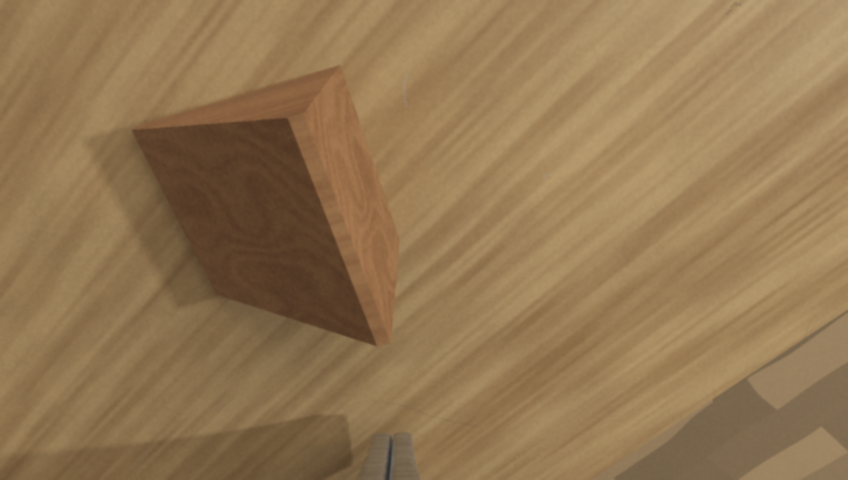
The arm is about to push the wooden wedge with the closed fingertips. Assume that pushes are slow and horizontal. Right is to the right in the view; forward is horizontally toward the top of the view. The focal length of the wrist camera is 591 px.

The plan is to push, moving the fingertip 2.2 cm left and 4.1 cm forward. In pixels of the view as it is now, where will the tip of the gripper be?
[268, 287]

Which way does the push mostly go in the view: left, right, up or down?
up

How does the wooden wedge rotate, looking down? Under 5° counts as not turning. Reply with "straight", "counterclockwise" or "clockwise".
clockwise
